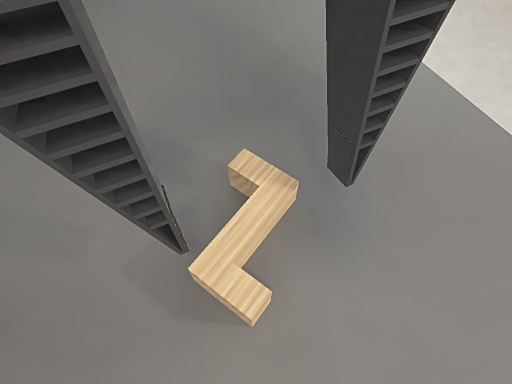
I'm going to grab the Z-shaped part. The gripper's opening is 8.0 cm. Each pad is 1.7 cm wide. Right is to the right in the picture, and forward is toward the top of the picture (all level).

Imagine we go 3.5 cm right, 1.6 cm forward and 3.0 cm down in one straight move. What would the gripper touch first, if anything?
The Z-shaped part
